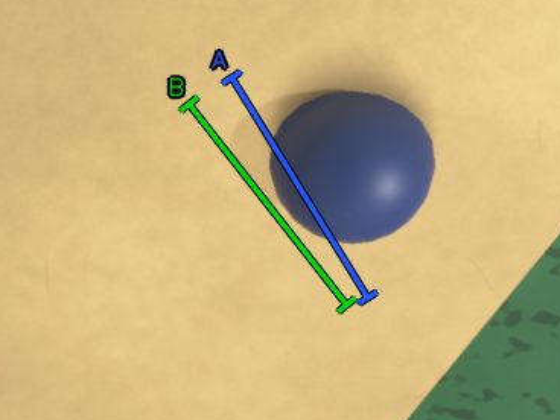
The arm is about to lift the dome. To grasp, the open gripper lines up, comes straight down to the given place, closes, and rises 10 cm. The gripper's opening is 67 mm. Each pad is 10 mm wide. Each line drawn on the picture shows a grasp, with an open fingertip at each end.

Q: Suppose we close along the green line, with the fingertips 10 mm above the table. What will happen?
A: A finger catches its edge, and pushes it aside.
